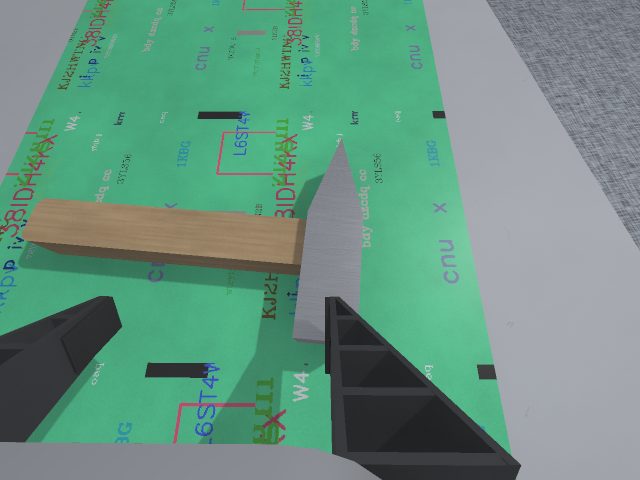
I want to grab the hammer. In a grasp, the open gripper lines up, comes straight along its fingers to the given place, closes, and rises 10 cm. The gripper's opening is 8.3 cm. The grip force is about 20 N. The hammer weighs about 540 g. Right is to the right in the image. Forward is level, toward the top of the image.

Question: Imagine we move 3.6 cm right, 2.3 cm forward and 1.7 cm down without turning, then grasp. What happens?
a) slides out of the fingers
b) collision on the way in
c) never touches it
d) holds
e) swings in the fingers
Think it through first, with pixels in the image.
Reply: Open fingertips: [226, 268] and [399, 268]
Their height above the table: 2.2 cm
Way in: clear.
The fingers overlap it by 1.5 cm from their tips.
Width at the pads: 2.9 cm
Once gripped, the pads press on it about 5° from head-on.
Weight: about 540 g
Center of mass: [318, 253]
The pads can hold that.
Answer: d

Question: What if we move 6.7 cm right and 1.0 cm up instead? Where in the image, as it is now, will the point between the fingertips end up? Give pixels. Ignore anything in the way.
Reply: [395, 307]

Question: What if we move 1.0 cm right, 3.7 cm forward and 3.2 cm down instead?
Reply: [266, 251]

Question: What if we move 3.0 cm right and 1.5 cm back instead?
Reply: [295, 350]
